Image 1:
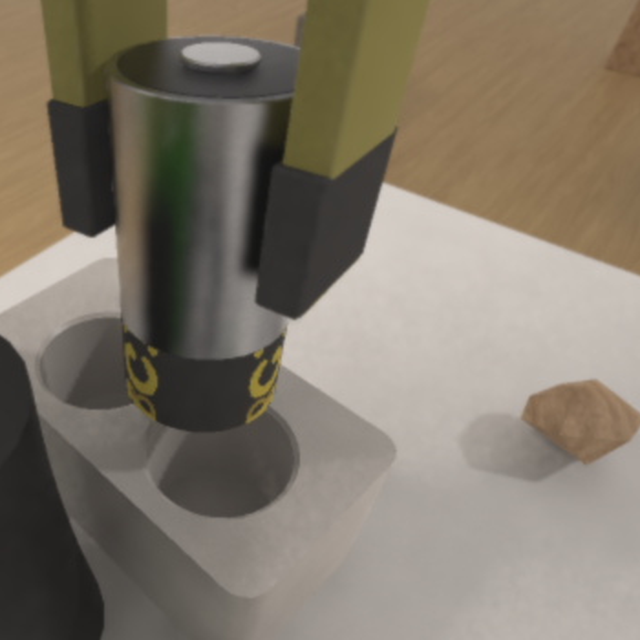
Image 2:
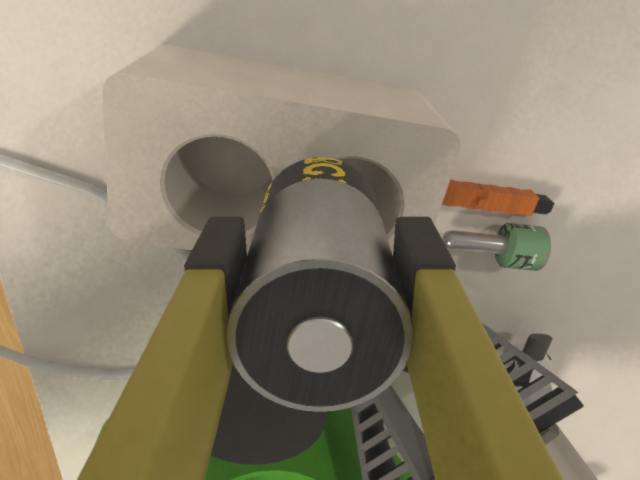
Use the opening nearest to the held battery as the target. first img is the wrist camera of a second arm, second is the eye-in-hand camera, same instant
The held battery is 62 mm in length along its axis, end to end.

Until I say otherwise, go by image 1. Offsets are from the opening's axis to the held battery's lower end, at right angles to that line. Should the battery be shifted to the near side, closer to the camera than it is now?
Yes

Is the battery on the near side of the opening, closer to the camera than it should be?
No

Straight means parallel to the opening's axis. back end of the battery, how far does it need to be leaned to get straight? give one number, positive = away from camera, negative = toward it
-5.4°

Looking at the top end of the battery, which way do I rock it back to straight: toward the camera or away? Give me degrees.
Toward the camera, 5.4°

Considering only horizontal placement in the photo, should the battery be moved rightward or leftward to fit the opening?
It should be moved rightward.

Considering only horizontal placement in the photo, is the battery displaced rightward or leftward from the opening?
It's displaced leftward.
